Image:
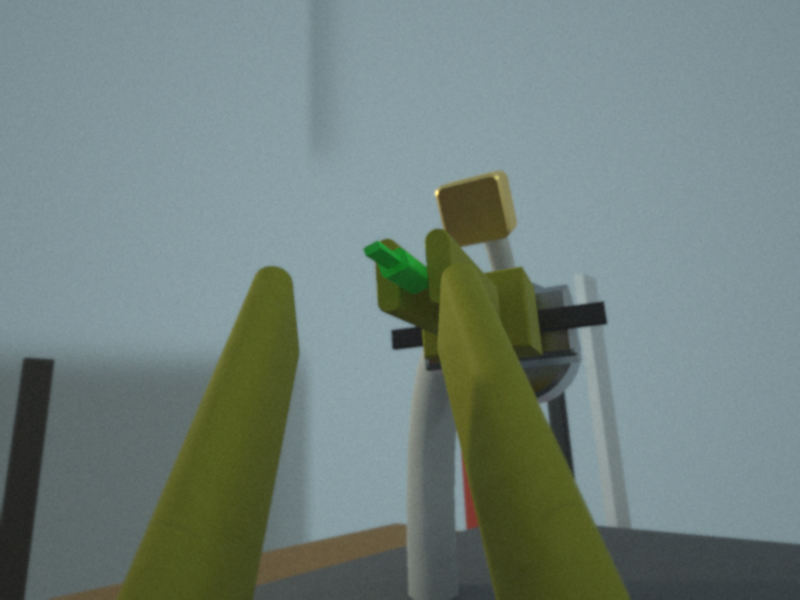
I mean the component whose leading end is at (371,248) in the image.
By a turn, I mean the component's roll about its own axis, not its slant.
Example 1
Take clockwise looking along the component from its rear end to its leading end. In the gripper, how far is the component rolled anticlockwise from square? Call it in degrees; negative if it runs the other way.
-17
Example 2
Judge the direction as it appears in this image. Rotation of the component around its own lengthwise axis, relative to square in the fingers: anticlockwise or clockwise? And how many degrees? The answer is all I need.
17 degrees anticlockwise
